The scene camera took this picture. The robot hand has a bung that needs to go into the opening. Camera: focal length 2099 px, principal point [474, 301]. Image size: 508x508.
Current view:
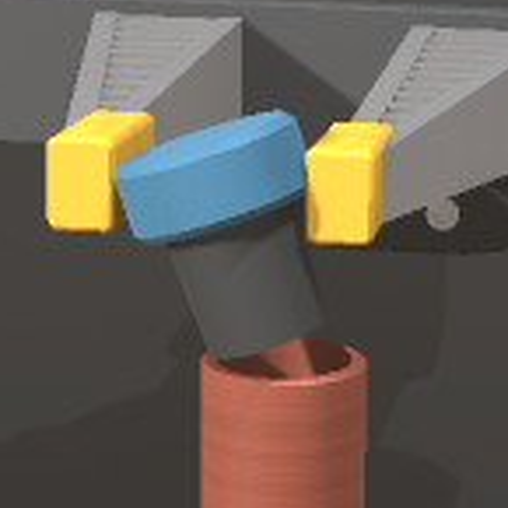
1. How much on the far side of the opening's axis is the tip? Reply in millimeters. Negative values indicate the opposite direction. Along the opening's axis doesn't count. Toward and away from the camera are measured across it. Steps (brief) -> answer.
Tip at [269, 336], opening at [284, 358]
Gap along the axis ≈ 3.8 mm
Pushed straight in, it lands at [269, 368]
Its miss has a component of 10.0 px closer to the camera
Scale that way ≈ 2.48 px/mm
Offset = 10.0 / 2.48 = 4.0 mm
=> -4.0
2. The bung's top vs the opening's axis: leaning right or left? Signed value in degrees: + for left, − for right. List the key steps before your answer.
Tip at [269, 336]
20 mm back along its center line: [211, 167]
If it were straight, that would be at [270, 160]
The difference has a component of 58.7 px left
At about 9.14 px/mm, that's 58.7 / 9.14 = 6.4 mm
Its top leans asin(6.4 / 20) = 19° that way, so its tip points right
=> 19
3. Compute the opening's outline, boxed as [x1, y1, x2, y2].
[215, 340, 352, 378]
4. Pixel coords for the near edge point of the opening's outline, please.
[284, 378]
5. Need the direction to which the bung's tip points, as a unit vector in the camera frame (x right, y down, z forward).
[0.30, 0.93, 0.21]
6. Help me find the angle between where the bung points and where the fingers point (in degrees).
90
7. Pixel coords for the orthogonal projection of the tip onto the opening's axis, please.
[284, 326]
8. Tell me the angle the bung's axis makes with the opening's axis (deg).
19
